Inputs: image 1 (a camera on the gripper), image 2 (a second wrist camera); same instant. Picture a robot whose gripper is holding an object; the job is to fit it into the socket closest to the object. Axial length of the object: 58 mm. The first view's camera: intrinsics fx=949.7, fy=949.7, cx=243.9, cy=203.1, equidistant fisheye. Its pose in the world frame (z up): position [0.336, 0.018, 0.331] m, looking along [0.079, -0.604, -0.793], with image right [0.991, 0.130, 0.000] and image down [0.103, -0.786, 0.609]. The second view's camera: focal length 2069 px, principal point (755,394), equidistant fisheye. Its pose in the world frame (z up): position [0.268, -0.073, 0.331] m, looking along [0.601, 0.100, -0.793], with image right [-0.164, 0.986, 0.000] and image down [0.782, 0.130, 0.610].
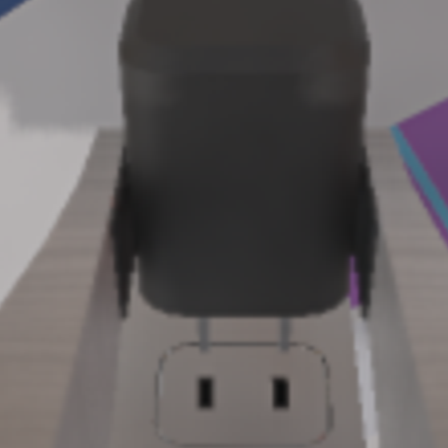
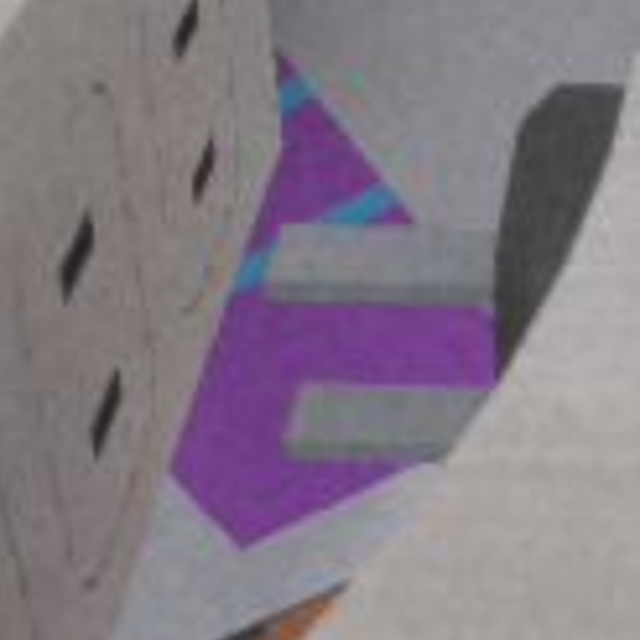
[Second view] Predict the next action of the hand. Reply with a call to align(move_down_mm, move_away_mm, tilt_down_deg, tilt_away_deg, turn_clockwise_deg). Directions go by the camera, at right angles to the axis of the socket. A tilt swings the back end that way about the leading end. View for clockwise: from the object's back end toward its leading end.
align(-0.1, -0.3, 0, 0, 0)
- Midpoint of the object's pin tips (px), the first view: (244,340)
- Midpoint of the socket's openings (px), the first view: (242,392)
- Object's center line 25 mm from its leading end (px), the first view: (244,218)
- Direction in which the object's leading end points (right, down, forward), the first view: [0.00, 0.79, 0.61]
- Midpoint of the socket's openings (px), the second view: (92,336)
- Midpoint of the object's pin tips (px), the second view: (279,342)
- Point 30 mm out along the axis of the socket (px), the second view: (543,347)
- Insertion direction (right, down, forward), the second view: [-1.00, -0.03, -0.02]
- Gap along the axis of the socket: 12.7 mm
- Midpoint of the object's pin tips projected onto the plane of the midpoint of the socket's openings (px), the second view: (93,338)
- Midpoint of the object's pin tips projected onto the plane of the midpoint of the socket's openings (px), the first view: (244,392)
